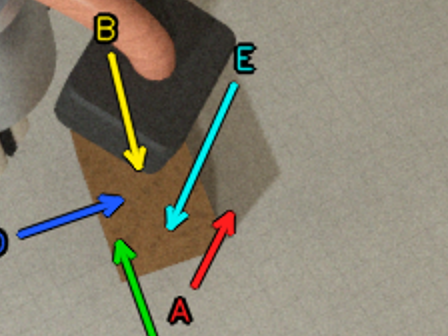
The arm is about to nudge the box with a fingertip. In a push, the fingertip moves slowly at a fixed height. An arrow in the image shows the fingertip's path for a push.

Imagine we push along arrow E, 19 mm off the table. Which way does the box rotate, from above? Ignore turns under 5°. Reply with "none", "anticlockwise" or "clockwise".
clockwise
